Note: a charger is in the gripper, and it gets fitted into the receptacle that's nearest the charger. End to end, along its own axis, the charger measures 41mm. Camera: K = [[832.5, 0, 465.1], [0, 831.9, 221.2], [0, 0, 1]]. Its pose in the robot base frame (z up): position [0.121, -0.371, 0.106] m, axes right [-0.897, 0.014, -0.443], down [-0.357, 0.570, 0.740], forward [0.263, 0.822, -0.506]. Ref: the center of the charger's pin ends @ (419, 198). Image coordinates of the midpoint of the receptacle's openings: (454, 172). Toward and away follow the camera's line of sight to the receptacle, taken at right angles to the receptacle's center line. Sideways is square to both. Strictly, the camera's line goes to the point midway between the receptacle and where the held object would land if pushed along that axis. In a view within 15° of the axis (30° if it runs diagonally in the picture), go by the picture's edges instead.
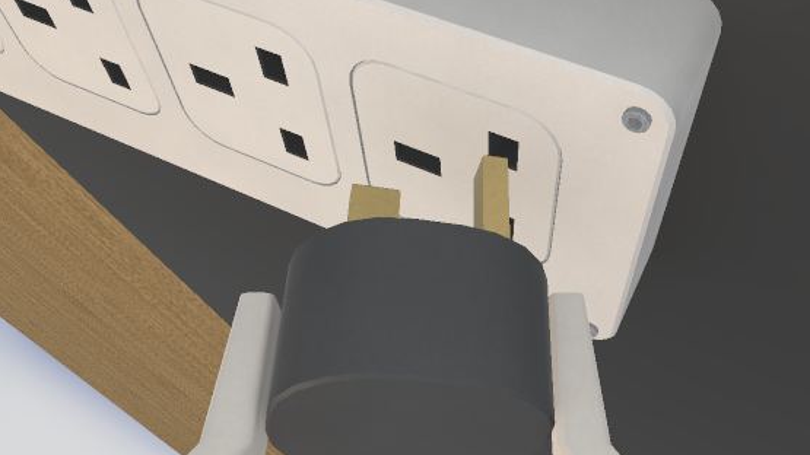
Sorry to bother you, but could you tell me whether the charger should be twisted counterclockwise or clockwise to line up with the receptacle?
Counterclockwise
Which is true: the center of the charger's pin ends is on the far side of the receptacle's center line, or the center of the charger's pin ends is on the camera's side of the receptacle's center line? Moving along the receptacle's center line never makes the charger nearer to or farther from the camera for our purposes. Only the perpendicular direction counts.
Camera's side
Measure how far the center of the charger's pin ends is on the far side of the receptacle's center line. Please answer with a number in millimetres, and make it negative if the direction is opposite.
-6.3
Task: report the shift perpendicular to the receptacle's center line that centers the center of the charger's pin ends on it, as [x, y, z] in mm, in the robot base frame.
[-0.2, 6.8, 0.0]
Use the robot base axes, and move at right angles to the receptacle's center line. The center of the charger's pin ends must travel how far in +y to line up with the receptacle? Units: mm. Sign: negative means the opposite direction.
6.8
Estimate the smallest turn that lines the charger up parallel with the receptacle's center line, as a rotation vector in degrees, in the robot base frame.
[0, 26, 0]
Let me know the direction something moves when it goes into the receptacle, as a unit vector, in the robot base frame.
[0.00, 0.00, -1.00]
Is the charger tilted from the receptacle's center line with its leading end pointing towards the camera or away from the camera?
Away
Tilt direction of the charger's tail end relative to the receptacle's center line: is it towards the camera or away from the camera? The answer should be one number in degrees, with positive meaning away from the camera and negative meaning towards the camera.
-10
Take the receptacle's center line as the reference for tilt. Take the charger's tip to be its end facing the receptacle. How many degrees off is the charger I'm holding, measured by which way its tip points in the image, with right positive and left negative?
-24°
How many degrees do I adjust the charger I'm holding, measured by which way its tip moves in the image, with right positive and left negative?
24°
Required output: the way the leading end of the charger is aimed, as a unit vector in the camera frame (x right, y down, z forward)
[0.01, -0.82, 0.57]
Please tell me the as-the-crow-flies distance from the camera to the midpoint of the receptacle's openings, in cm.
15.2 cm
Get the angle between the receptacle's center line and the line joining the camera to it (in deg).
57°
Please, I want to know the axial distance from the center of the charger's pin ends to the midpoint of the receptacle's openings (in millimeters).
12.0 mm
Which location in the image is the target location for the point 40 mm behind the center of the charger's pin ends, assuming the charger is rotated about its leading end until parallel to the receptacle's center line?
(288, 400)
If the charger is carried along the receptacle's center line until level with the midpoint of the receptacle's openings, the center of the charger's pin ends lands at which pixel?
(451, 148)
